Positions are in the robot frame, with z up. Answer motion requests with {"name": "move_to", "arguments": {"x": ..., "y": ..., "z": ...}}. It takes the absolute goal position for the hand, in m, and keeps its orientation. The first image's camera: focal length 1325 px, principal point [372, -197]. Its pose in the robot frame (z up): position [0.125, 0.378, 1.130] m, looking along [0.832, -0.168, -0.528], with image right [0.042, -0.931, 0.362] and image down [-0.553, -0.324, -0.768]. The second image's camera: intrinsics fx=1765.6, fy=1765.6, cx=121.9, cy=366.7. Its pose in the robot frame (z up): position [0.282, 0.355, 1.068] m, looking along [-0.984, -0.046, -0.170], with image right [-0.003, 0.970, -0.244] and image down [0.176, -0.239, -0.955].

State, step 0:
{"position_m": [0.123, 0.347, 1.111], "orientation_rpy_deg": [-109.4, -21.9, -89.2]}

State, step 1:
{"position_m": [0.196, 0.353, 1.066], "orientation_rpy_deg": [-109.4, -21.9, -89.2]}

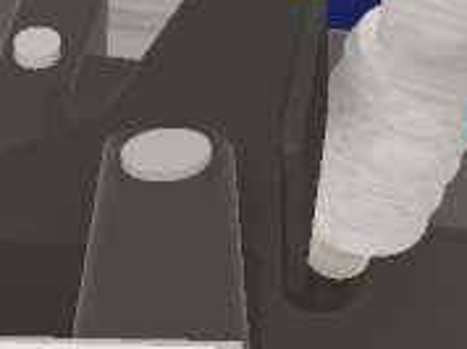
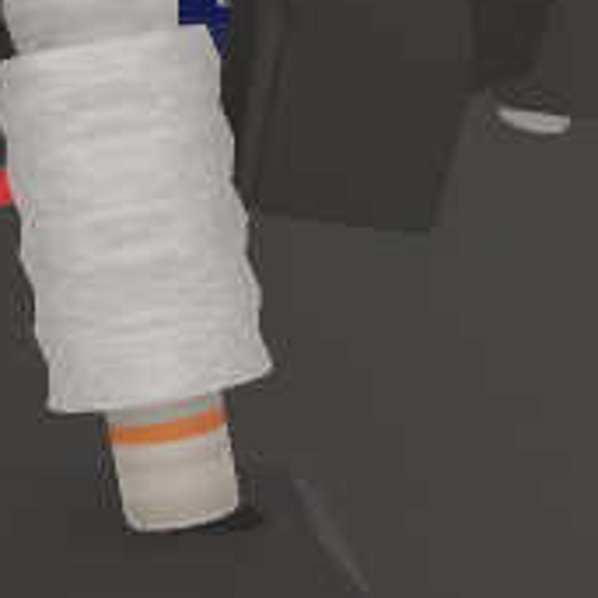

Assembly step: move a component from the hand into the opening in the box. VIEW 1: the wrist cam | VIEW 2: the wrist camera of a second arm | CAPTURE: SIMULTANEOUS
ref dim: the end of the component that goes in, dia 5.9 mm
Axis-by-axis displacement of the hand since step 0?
[0.073, 0.006, -0.045]
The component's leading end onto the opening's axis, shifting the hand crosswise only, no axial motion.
{"name": "move_to", "arguments": {"x": 0.194, "y": 0.354, "z": 1.066}}
